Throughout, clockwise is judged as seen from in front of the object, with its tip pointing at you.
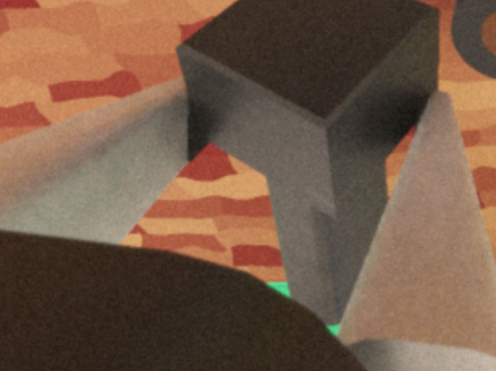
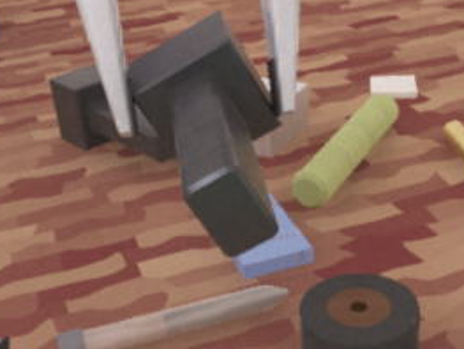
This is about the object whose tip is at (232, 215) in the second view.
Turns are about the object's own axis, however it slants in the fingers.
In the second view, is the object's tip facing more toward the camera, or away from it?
Toward

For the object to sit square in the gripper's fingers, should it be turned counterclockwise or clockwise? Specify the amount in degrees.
Clockwise, 25°

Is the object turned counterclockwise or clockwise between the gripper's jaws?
Counterclockwise
